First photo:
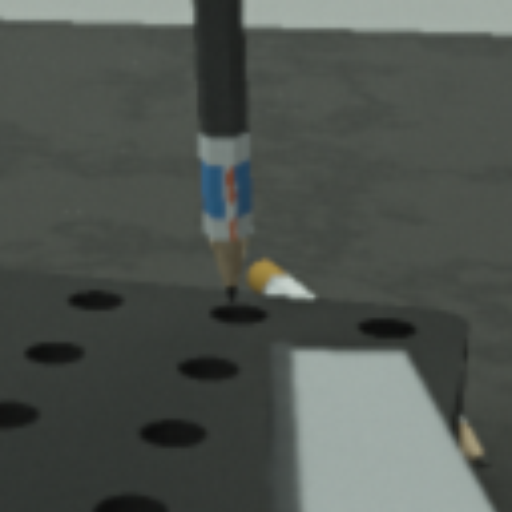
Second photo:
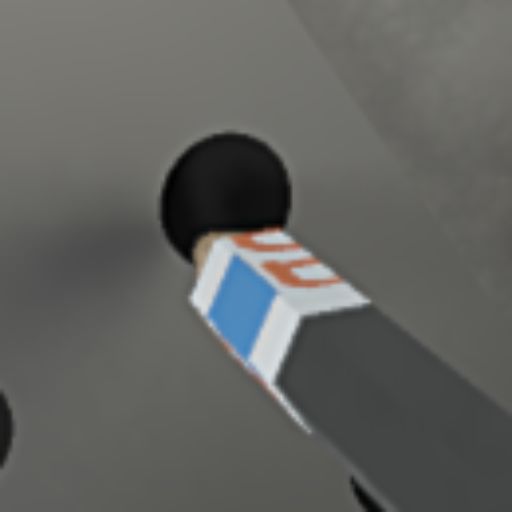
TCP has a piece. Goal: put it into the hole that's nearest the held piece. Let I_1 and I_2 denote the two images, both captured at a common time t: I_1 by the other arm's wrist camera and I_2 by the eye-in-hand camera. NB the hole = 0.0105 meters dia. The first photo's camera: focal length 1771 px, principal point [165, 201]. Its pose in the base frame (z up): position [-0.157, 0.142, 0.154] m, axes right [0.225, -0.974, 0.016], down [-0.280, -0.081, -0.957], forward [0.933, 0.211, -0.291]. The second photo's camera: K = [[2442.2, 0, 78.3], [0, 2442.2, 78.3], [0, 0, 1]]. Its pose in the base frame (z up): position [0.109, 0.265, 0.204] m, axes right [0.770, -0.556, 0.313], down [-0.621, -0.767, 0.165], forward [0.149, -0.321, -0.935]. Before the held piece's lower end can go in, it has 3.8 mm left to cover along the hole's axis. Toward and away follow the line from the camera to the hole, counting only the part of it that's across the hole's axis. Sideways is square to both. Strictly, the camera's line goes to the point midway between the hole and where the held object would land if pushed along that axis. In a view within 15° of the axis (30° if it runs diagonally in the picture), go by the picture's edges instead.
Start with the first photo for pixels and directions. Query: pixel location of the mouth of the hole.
[238, 314]
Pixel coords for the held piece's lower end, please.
[232, 301]
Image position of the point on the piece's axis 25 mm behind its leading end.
[225, 169]
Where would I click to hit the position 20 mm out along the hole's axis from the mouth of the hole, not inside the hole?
[242, 208]
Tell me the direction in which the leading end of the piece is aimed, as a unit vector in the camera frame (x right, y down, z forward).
[0.06, 0.93, 0.36]
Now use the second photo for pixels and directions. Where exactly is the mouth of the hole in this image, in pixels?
[226, 202]
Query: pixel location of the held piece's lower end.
[200, 240]
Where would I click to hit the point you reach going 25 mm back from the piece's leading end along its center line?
[306, 337]
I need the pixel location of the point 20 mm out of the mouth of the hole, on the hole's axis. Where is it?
[338, 266]
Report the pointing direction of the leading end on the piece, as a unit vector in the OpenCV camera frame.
[-0.21, -0.18, 0.96]
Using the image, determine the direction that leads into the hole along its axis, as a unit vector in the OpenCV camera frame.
[-0.31, -0.16, 0.94]
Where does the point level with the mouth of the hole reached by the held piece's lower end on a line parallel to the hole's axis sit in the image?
[181, 229]
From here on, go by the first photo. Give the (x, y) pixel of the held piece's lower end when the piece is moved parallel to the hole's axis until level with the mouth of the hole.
[231, 321]
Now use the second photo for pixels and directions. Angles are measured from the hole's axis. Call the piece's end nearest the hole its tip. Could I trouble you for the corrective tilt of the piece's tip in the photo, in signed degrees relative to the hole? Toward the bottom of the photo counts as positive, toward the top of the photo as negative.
+3°
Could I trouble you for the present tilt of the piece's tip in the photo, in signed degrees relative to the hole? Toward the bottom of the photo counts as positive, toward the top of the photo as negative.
-3°
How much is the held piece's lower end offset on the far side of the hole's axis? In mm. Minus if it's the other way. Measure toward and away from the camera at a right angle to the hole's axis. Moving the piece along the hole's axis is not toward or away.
-2.0
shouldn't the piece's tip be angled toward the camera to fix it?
yes
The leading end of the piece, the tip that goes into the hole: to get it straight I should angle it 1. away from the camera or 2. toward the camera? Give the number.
2
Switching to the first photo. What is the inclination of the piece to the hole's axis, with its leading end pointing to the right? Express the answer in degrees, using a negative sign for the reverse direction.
+4
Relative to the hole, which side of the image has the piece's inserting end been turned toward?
Right
